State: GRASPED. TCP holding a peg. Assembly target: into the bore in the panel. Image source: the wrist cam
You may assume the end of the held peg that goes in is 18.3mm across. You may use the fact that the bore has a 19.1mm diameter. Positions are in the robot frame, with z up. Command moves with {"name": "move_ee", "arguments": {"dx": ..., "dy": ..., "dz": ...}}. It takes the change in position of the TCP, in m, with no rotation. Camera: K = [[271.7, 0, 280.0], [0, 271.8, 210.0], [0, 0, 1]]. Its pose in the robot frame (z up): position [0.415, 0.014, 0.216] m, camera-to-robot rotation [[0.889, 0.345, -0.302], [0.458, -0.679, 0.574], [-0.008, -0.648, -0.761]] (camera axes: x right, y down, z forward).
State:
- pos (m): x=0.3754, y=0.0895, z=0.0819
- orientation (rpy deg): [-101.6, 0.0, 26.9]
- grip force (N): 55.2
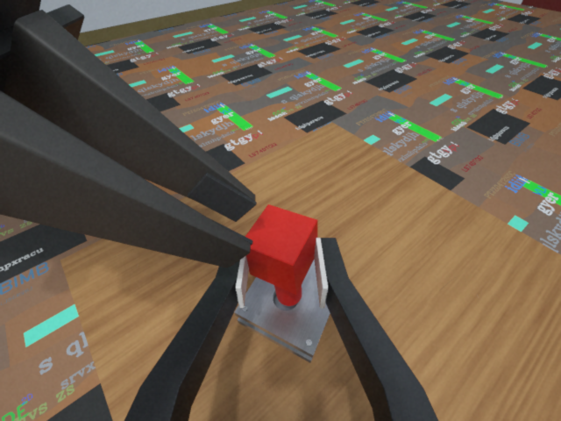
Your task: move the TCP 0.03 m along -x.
{"name": "move_ee", "arguments": {"dx": -0.0300, "dy": 0.0000, "dz": 0.0000}}
